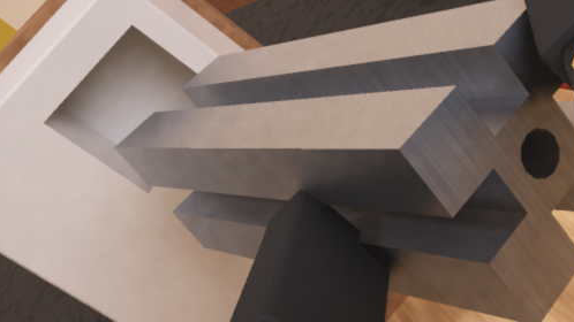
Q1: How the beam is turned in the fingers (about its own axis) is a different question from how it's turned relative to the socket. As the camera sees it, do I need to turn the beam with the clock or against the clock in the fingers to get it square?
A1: against

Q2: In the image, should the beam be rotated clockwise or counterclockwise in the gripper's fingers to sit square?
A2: counterclockwise

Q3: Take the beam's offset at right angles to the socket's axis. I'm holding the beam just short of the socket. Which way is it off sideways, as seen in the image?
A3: Right.

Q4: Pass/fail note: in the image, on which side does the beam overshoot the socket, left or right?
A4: Right

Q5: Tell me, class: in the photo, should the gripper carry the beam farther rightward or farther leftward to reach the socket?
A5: It should carry it farther leftward.

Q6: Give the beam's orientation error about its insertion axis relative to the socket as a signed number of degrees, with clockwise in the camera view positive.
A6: 13°

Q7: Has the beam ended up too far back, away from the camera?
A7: Yes

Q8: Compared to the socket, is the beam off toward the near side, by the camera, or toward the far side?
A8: Toward the far side, 4.3 mm.

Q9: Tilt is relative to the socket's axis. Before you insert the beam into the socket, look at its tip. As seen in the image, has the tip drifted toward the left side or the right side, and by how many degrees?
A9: The left side, 18 degrees

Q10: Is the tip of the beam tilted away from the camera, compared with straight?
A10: Yes
